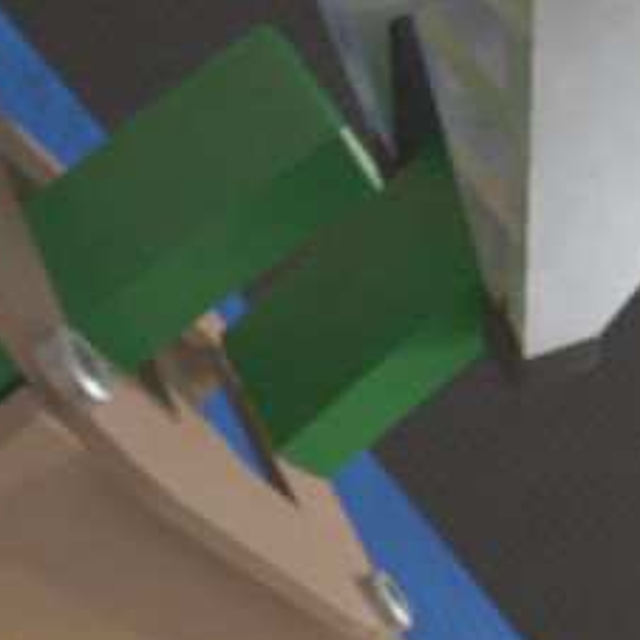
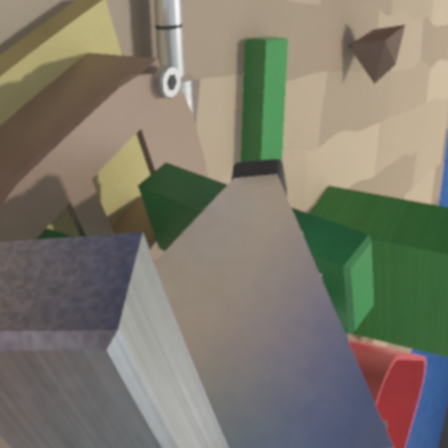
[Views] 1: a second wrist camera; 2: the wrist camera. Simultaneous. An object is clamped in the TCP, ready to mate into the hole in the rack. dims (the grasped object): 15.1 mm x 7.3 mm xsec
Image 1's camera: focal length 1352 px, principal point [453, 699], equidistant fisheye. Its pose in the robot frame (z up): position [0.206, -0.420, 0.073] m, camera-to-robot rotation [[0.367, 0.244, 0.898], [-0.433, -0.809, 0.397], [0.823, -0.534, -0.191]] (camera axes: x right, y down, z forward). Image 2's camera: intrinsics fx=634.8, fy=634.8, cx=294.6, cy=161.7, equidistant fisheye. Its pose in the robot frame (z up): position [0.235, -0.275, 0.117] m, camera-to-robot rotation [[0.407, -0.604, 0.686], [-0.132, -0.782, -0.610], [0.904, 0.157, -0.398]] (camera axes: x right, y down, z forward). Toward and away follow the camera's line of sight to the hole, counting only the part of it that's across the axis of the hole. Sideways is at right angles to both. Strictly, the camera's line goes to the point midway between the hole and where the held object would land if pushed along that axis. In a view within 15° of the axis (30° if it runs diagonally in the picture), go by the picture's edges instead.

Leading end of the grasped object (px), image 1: [266, 411]
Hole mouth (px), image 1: [217, 388]
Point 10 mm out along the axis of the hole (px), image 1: [309, 322]
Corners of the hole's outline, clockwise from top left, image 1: [134, 269], [216, 342], [302, 511], [218, 446]
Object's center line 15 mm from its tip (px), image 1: [392, 300]
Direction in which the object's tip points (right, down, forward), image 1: [-0.75, 0.57, 0.34]
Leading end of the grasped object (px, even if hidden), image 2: [159, 205]
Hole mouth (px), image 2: [135, 202]
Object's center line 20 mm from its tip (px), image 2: [245, 241]
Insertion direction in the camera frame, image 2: [-0.90, -0.16, 0.40]
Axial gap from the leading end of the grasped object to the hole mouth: 2 mm
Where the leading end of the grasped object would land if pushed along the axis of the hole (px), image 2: [149, 202]
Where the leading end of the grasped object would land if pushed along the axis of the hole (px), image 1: [246, 425]
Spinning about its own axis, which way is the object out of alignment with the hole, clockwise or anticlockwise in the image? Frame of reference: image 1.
It's out clockwise.
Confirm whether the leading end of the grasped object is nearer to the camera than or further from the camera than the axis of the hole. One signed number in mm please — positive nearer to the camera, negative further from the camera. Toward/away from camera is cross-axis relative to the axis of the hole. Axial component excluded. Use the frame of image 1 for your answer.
-1
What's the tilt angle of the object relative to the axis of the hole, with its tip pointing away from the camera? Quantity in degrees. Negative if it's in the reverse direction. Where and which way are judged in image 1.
7
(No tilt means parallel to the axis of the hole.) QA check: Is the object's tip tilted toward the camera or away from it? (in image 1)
The tip is tilted 7° away from the camera.
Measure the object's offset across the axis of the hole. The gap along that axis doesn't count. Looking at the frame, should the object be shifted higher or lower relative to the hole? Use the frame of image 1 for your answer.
Higher
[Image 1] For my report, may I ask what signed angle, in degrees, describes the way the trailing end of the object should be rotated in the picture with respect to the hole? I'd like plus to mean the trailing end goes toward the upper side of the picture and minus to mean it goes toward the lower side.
-6°
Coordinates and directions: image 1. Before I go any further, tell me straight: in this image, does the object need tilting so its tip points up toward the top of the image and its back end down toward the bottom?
Yes
